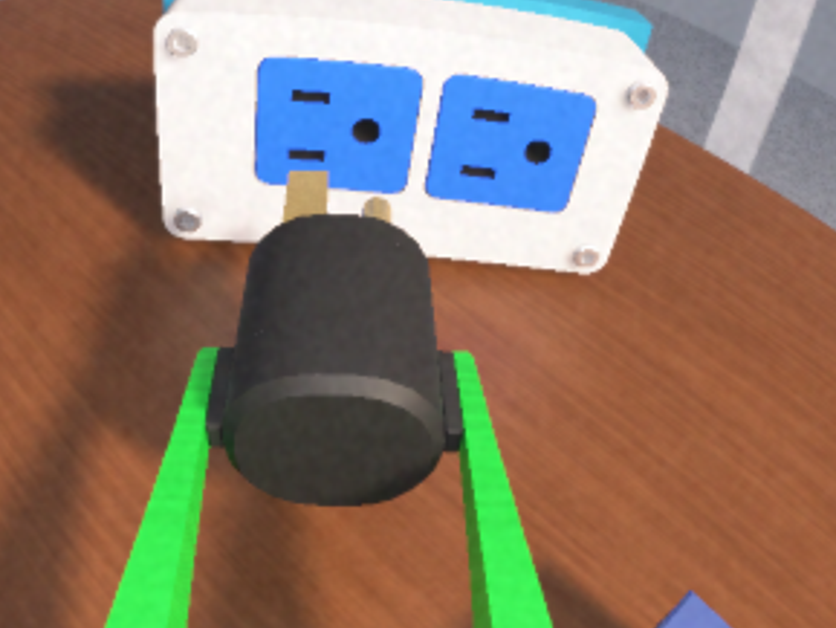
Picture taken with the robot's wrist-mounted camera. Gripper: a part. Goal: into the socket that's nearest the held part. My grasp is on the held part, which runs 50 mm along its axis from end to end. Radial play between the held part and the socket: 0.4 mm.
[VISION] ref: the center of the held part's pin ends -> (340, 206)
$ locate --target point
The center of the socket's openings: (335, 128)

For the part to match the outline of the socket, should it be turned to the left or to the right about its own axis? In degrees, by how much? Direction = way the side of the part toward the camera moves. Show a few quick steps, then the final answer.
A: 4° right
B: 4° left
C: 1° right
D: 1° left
Across its leading end, its midline runs from (290, 205) to (390, 207)
Matched to the socket, that would run from (290, 202) to (390, 210)
So it's rolled about 4° to the left
Answer: A
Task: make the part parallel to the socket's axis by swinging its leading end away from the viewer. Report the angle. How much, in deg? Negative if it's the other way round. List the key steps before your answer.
If it were straight, the part would be seen about 32° from end-on
It's seen about 35° from end-on
Its rear end leans 35 - 32 = 3° away from the viewer, so its leading end points toward the viewer
Answer: 3
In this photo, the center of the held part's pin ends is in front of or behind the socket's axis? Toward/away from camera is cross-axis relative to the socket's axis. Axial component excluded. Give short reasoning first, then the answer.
Leading end at (340, 206), socket at (335, 128)
Gap along the axis ≈ 25.8 mm
Pushed straight in, it lands at (341, 135)
Its miss has a component of 6.9 px away from the viewer
Scale that way ≈ 4.58 px/mm
Offset = 6.9 / 4.58 = 1.5 mm
Answer: Behind
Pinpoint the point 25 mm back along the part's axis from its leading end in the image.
(337, 309)
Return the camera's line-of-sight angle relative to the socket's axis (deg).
26
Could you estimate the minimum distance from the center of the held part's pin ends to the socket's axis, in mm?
1.9
